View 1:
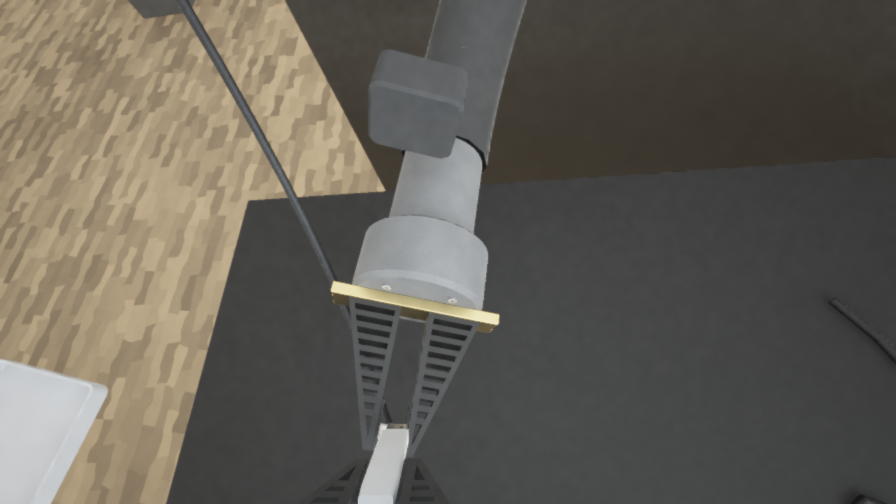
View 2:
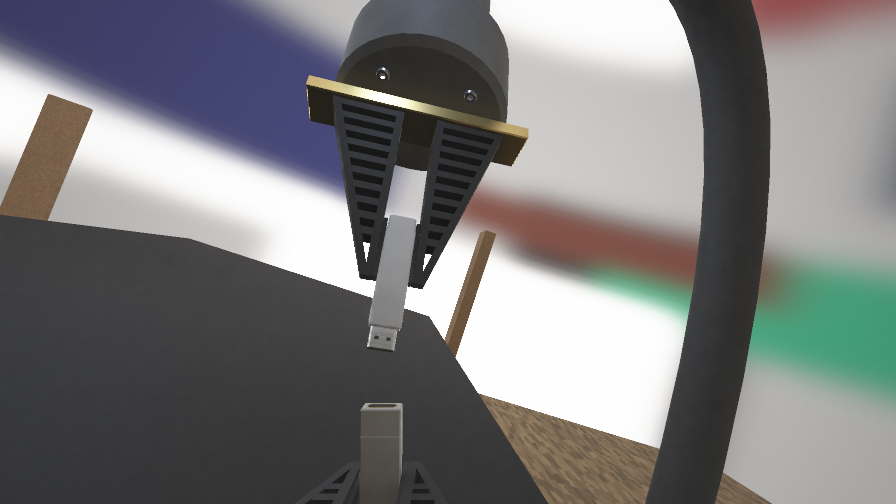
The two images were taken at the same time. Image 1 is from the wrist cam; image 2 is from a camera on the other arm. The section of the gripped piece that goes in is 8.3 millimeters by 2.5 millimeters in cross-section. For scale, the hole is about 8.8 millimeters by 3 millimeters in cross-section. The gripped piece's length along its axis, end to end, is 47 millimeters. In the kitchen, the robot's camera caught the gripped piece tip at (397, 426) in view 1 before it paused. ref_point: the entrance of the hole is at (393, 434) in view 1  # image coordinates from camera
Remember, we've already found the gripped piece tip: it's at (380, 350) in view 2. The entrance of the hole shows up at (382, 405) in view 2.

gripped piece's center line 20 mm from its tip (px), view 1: (390, 453)
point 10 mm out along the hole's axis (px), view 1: (394, 435)
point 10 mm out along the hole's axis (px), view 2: (382, 372)
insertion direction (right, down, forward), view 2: [0.00, 1.00, -0.07]
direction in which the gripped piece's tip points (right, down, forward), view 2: [-0.09, 0.88, -0.47]
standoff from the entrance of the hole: 18 mm
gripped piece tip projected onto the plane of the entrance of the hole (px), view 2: (379, 409)
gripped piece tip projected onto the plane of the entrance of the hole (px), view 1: (395, 425)

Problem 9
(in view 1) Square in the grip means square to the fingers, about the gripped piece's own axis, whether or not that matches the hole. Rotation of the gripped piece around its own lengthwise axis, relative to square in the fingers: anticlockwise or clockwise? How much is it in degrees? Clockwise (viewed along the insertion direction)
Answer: 0°

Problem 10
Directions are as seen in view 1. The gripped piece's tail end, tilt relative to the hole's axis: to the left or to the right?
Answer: left

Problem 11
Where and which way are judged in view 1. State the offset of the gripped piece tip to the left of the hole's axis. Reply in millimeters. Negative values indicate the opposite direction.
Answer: -1

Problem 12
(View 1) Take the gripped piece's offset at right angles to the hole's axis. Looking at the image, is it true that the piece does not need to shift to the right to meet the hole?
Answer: Yes

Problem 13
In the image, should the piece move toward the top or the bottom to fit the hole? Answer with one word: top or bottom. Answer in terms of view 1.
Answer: bottom

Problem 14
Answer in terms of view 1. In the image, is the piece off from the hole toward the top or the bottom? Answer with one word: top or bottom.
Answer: top

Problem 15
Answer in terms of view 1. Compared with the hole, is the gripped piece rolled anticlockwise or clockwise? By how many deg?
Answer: 12° anticlockwise

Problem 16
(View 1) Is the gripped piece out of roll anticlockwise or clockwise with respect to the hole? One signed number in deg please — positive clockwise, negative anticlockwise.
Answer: -12

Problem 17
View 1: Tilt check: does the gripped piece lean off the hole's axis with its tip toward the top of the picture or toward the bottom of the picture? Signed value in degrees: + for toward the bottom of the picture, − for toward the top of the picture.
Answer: -23
